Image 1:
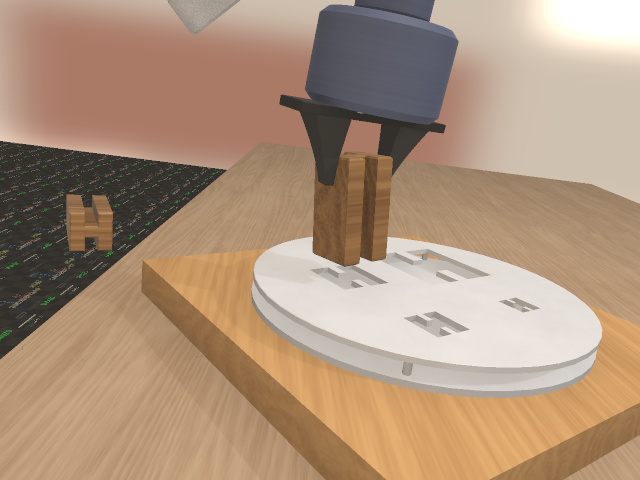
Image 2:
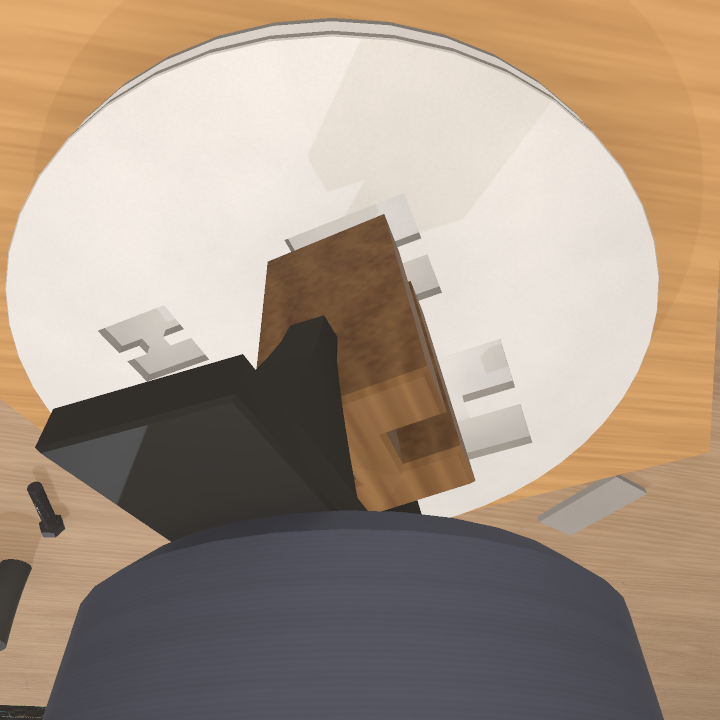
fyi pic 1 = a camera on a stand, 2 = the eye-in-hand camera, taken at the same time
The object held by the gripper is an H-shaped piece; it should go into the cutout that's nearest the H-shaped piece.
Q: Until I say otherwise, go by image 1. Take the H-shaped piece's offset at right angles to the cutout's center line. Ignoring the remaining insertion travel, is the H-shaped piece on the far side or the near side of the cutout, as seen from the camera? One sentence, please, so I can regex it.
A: It is on the near side.
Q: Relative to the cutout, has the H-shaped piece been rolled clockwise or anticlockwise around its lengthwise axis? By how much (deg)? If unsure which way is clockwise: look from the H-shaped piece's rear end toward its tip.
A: Clockwise, 0.8 degrees
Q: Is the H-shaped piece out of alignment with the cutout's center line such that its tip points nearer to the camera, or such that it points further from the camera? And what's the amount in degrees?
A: Nearer, 0.7 degrees
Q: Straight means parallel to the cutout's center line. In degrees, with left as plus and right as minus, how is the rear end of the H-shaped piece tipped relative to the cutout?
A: +5.2°
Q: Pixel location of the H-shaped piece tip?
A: (348, 256)
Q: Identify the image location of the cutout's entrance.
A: (348, 276)
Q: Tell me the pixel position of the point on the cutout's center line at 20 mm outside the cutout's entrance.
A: (352, 248)
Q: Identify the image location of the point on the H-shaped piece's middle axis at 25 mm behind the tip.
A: (350, 220)
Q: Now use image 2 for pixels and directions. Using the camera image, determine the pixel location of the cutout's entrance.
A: (366, 267)
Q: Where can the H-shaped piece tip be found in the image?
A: (348, 286)
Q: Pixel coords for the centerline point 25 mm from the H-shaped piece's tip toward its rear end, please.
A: (355, 335)
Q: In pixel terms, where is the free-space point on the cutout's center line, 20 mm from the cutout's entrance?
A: (370, 304)
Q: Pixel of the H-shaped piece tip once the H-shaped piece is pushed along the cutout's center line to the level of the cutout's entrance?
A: (347, 256)
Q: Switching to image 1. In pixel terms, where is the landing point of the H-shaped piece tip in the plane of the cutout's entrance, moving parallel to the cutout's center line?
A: (345, 279)
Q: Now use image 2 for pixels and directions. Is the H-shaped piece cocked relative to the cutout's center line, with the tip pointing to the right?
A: No
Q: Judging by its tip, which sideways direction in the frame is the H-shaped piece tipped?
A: Left
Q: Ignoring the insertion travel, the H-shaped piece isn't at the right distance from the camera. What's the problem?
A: It's too close to the camera.
